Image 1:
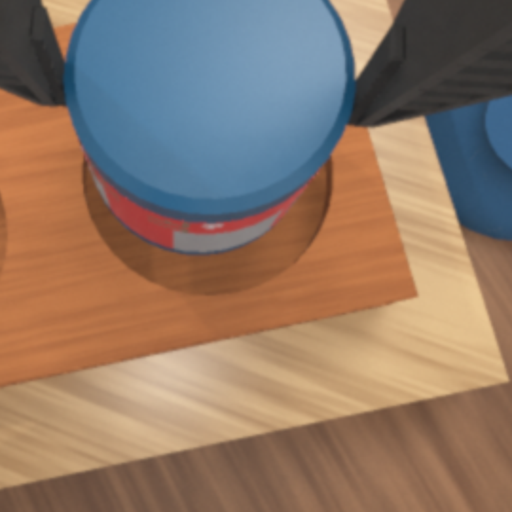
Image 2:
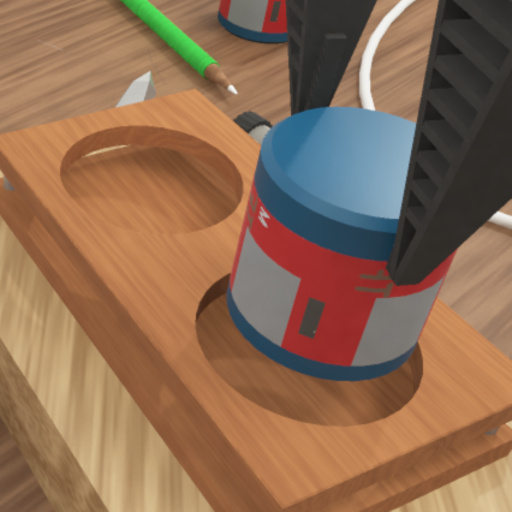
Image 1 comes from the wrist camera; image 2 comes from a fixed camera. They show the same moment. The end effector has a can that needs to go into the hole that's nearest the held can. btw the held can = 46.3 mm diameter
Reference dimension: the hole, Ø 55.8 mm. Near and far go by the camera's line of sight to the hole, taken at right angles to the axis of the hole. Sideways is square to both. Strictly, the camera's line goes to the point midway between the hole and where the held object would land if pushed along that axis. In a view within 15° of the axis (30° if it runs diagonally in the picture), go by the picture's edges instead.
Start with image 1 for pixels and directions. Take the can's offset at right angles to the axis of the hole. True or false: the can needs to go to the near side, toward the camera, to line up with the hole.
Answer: True
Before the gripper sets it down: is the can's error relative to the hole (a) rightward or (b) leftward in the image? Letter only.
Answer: b
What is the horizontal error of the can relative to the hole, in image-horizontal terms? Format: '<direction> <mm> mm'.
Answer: left 2.6 mm
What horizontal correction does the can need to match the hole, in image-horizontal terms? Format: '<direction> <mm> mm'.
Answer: right 2.6 mm
